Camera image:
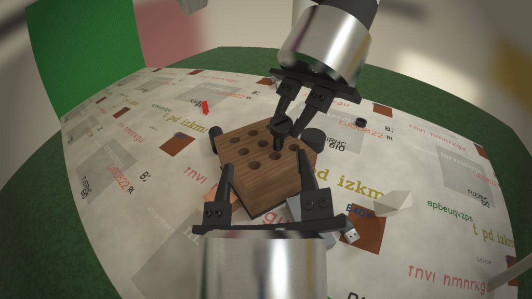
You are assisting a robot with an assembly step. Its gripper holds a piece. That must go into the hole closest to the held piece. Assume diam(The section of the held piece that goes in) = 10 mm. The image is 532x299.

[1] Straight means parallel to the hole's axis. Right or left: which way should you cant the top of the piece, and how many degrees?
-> Left, 5 degrees

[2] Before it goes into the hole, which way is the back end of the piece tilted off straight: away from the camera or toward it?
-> The back end is tilted 20° toward the camera.

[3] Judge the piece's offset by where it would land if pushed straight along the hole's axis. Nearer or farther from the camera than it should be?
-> farther

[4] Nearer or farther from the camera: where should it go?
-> nearer

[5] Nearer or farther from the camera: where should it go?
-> nearer

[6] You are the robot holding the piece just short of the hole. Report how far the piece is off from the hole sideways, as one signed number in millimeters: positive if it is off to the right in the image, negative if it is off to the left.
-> +2 mm

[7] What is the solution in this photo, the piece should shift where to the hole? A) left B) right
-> A
